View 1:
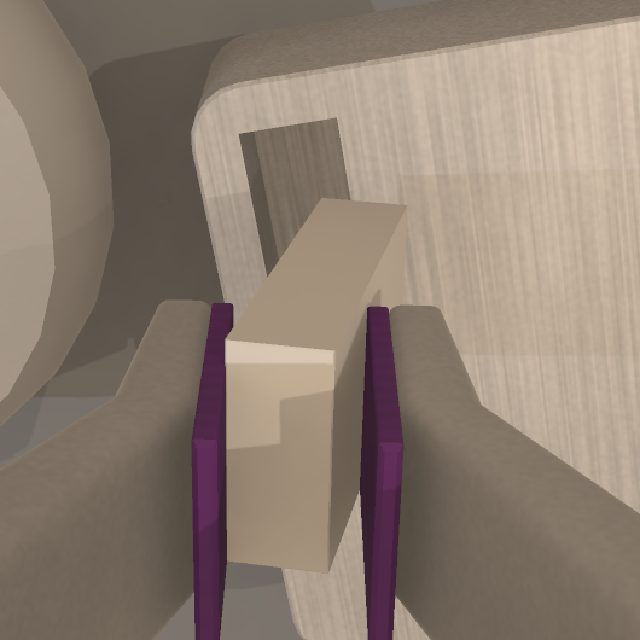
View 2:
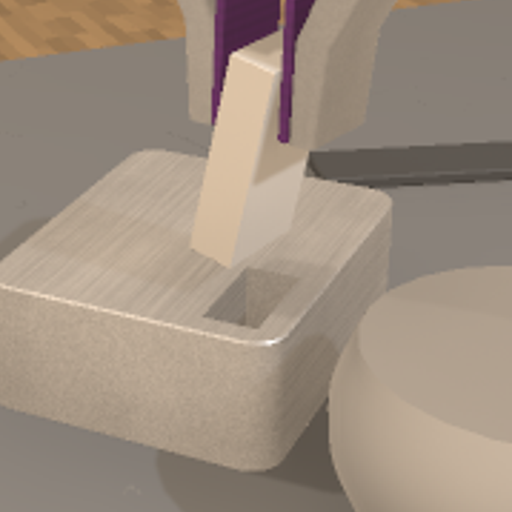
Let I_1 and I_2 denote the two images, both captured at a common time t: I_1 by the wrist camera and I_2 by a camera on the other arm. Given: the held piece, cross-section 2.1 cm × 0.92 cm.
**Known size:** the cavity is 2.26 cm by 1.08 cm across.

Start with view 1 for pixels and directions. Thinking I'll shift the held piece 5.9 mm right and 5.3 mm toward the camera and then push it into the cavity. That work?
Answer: No. That move goes the wrong way. Tilt the held piece's tail end 11.2° right, pivoting on its tip. Roll it 11.1° counterclockwise, as seen from its tail end. Move the held piece 5.9 mm left and 5.3 mm toward the camera. Then push it straight in.
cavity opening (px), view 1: [305, 224]
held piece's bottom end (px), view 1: [361, 294]
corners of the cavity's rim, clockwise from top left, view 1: [238, 133], [336, 117], [369, 309], [276, 324]
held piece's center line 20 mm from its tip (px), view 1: [325, 366]
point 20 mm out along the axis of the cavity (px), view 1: [303, 287]
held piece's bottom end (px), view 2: [240, 238]
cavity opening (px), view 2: [252, 297]
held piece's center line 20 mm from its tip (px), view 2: [261, 147]
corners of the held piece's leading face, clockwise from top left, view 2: [189, 247], [250, 209], [289, 230], [229, 269]
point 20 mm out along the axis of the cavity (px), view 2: [255, 198]
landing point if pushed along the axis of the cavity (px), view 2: [238, 278]
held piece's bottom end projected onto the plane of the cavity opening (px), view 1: [359, 268]
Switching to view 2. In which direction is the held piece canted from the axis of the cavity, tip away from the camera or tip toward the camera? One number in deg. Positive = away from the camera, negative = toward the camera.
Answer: 6.1
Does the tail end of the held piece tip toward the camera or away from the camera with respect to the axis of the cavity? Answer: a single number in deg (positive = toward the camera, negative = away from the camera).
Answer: 6.1
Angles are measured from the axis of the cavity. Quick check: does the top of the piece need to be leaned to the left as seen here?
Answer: Yes.
